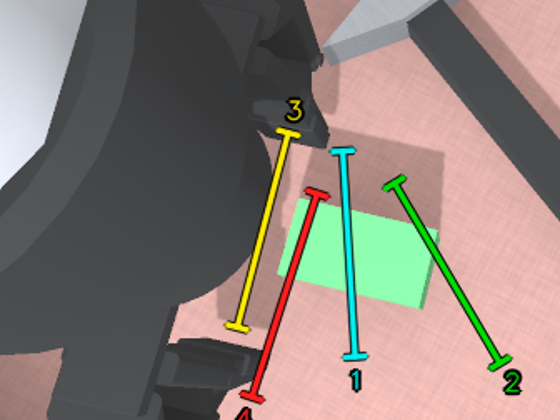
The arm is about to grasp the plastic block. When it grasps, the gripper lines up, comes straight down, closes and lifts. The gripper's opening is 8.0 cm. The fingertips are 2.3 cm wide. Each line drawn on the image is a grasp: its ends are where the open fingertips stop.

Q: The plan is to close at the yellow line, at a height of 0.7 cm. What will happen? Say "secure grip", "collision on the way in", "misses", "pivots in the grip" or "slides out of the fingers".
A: misses
